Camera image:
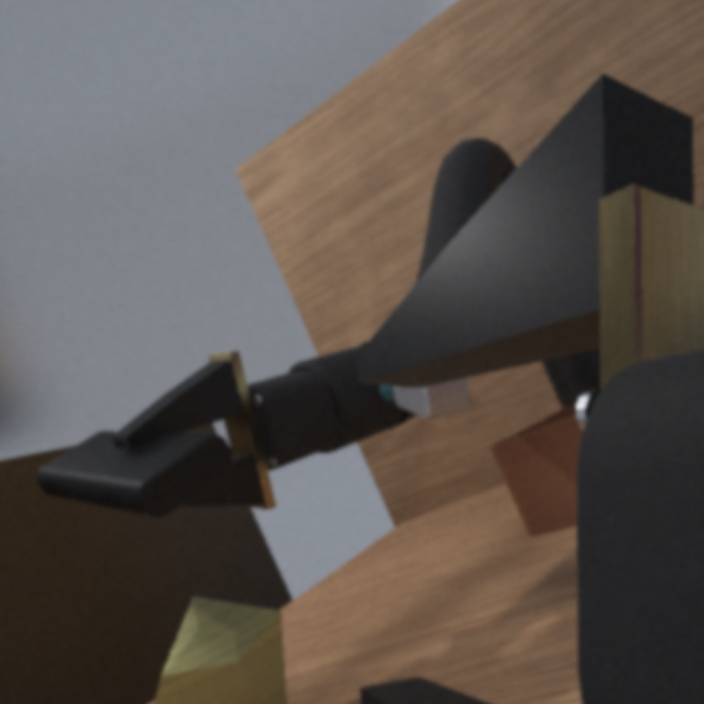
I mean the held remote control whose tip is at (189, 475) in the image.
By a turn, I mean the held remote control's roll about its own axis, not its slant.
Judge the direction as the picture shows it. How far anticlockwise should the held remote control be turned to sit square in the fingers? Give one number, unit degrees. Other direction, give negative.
-16
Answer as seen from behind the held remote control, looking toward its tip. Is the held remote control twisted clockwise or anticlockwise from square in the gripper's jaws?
clockwise
